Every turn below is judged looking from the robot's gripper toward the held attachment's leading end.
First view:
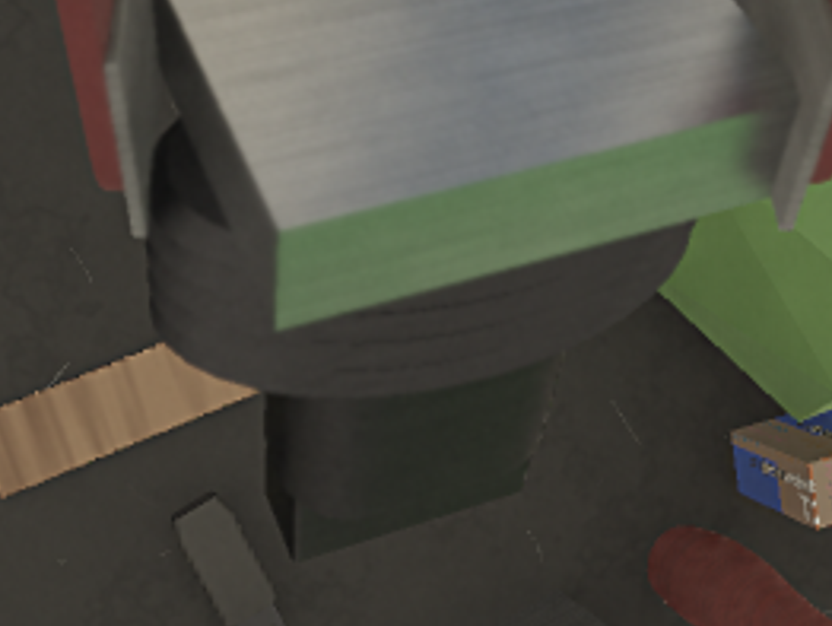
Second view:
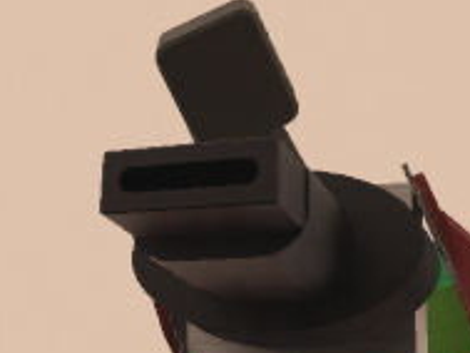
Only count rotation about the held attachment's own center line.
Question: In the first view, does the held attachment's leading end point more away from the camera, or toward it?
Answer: Away
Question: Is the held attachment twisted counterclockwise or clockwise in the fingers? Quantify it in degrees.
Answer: Counterclockwise, 20.7 degrees
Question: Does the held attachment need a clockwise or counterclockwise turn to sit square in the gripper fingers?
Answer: Clockwise
